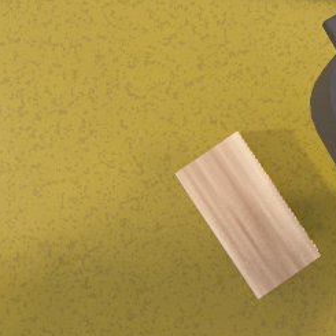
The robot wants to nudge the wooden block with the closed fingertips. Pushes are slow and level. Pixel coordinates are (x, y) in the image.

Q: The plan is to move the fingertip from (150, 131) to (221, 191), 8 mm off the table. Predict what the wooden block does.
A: It slides along with almost no turn.
